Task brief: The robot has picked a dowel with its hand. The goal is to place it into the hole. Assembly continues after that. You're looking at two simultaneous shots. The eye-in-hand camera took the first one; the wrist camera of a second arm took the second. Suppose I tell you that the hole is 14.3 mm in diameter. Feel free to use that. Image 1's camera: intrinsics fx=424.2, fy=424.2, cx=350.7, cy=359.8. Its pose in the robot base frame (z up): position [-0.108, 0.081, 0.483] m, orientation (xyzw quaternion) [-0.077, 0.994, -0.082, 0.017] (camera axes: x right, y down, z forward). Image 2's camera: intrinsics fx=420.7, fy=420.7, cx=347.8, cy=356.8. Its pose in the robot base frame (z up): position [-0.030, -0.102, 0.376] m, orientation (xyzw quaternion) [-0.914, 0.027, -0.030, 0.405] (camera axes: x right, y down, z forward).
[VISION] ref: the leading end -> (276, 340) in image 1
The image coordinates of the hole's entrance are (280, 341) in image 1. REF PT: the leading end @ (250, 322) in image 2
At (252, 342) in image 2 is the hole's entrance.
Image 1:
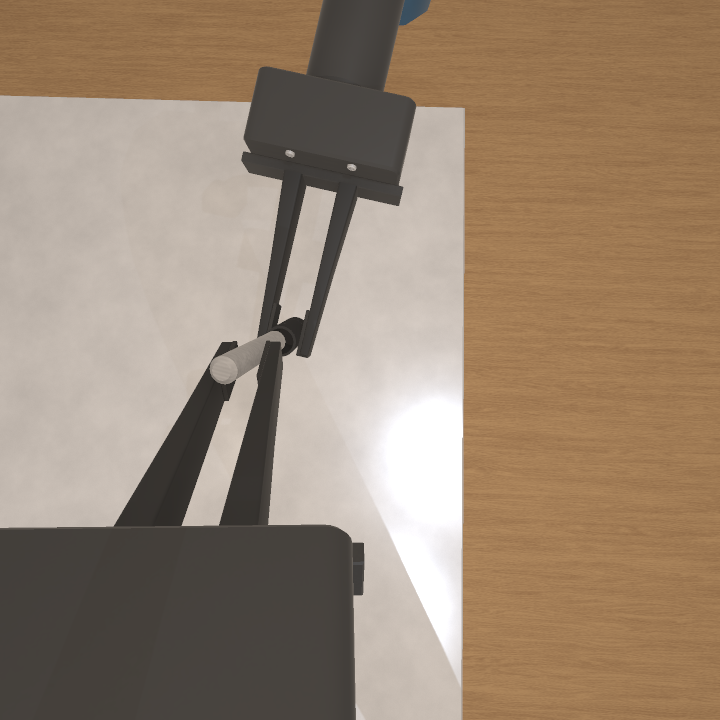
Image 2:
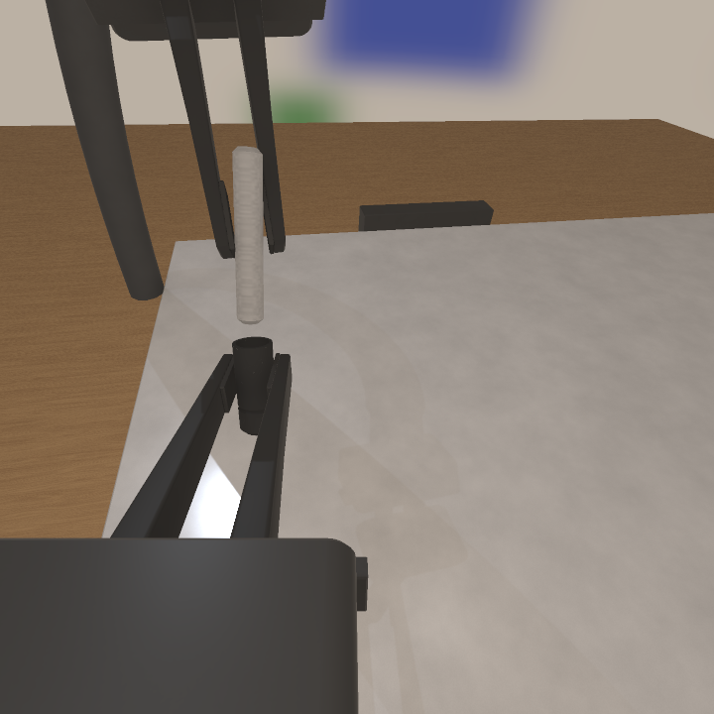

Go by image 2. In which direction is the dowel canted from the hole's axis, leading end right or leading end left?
Left
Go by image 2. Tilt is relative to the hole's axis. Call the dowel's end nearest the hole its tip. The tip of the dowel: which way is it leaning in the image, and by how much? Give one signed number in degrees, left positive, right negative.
3°
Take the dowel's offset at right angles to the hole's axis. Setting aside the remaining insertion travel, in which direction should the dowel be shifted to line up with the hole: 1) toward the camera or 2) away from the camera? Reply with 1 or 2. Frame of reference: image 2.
2
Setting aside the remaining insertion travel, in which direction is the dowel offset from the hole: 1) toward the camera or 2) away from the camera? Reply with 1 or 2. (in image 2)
1
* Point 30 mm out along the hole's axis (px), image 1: (265, 352)
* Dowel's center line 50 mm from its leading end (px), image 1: (238, 361)
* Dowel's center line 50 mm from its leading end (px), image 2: (248, 195)
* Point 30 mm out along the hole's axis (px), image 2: (246, 272)
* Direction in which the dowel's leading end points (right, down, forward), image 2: [-0.06, 0.94, 0.33]
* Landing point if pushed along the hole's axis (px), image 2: (252, 343)
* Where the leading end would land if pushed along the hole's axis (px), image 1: (280, 337)
